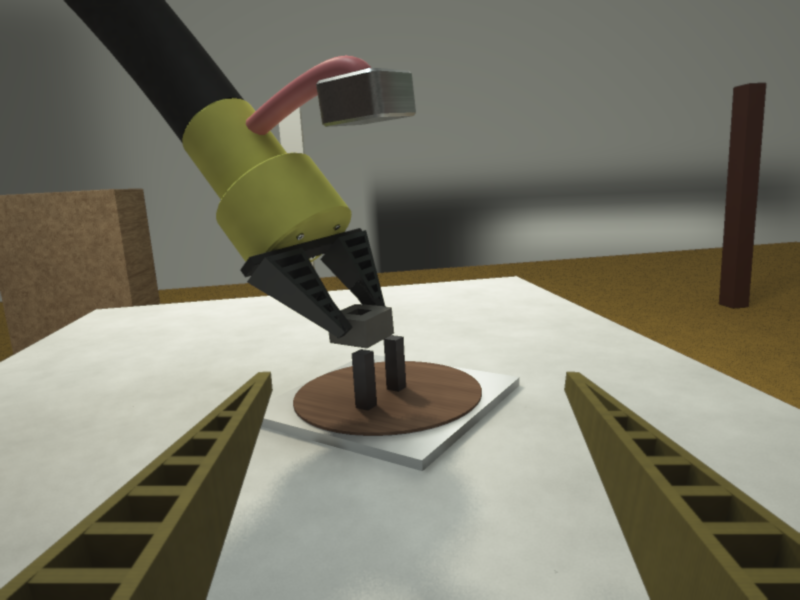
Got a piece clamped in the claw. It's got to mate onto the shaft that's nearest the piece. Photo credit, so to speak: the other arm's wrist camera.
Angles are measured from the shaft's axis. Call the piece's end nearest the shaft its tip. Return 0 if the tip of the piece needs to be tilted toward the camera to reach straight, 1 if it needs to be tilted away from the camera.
0

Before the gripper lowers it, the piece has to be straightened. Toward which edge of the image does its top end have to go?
Right

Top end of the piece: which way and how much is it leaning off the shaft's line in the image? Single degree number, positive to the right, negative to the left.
-2°

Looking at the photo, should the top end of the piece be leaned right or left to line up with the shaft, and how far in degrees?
Right, 2°
